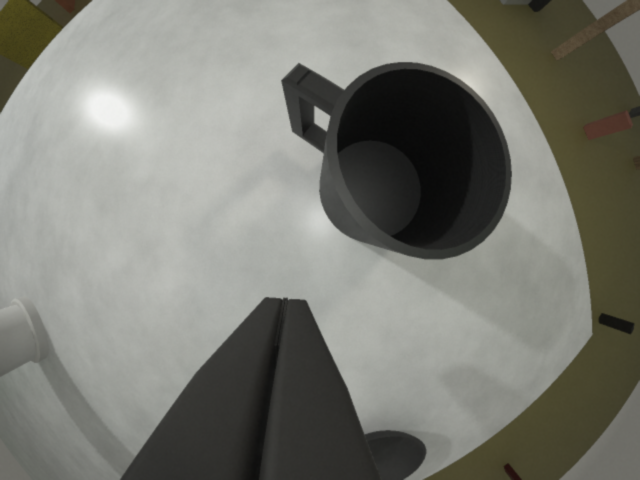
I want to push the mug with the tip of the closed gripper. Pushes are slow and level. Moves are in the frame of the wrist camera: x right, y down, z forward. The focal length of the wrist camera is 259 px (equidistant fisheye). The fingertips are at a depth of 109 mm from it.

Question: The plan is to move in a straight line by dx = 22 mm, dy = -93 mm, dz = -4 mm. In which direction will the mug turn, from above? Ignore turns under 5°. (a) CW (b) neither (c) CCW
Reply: a

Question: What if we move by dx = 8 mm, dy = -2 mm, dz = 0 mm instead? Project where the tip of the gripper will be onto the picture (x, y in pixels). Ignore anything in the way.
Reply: [303, 306]

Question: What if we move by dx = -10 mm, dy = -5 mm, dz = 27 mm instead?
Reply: [272, 288]

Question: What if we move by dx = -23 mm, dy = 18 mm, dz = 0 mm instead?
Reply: [238, 344]

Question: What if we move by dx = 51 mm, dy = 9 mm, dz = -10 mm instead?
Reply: [405, 335]
